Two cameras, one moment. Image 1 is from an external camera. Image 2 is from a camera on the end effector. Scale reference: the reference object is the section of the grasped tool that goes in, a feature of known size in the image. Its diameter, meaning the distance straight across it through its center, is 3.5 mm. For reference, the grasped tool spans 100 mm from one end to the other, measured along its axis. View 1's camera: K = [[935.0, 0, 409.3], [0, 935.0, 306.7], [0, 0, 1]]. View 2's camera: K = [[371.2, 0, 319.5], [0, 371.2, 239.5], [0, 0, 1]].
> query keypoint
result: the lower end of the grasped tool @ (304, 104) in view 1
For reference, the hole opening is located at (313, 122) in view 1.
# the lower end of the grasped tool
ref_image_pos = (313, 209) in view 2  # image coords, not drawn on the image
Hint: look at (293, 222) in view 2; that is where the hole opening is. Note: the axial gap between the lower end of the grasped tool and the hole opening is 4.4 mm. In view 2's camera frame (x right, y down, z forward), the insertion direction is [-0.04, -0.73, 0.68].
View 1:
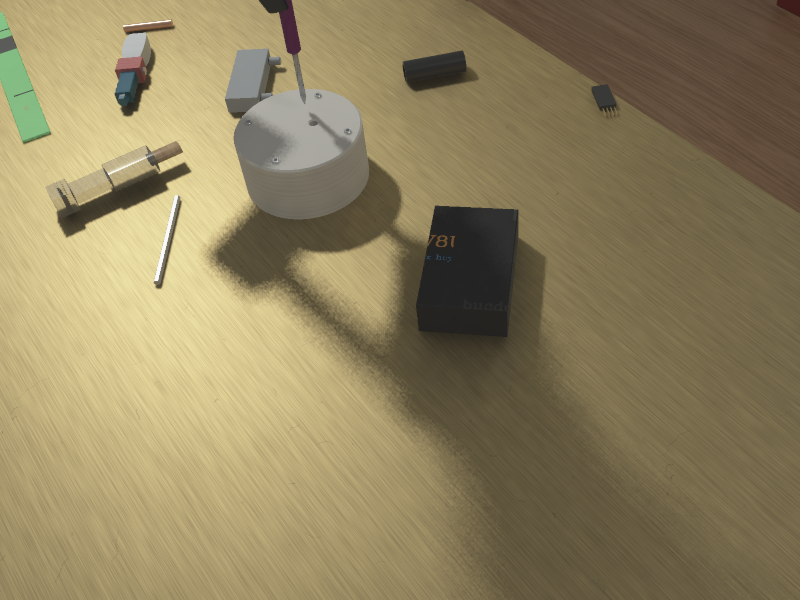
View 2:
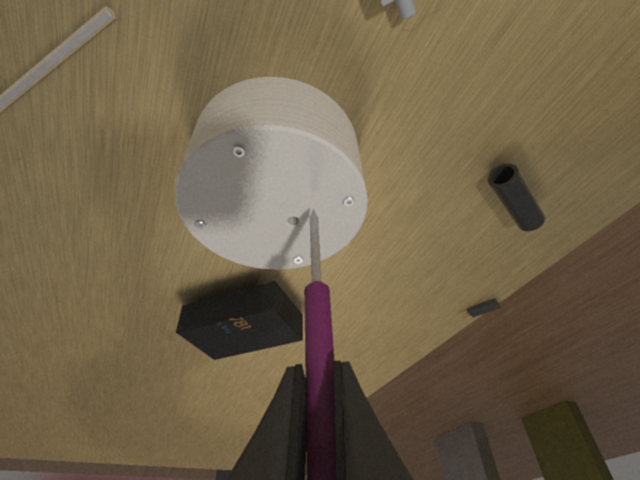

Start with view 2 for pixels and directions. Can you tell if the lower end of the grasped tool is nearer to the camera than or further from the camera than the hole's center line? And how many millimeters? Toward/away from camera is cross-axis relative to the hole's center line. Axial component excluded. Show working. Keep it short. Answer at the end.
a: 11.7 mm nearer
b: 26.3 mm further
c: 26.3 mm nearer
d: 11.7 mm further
View 2: tip at (313, 209), hole at (293, 222)
View 1: tip at (304, 104), hole at (313, 122)
Let g be the gap along the axis, d the offset away from view 2's camera, and s the offset to the right in view 2
s ≈ 8.4 mm
In view 2 it looks -5.5 mm out along the axis: 0.7 g + 0.71 d - 0.03 s = -5.5
In view 1 it looks 12.0 mm out along the axis: 0.79 g - 0.41 d + 0.45 s = 12.0
Solving: g = 4.3 mm, d = -11.7 mm
Answer: a
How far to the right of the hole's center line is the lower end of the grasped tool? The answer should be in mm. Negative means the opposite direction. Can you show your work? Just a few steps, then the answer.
Tip at (313, 209), hole at (293, 222)
Gap along the axis ≈ 4.4 mm
Pushed straight in, it lands at (313, 202)
Its miss has a component of 19.8 px to the right
Scale that way ≈ 2.35 px/mm
Offset = 19.8 / 2.35 = 8.4 mm
Answer: 8.4
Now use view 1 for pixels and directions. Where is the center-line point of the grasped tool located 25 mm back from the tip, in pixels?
(298, 70)
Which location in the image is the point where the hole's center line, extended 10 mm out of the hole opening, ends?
(310, 109)
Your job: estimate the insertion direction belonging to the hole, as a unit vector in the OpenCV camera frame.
[0.08, 0.64, 0.76]
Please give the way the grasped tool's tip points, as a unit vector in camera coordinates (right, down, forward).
[0.08, 0.65, 0.76]
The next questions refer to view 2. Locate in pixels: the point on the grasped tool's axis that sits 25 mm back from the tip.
(315, 256)
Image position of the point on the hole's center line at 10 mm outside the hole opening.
(293, 239)
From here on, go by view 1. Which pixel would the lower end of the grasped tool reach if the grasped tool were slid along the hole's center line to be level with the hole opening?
(305, 109)
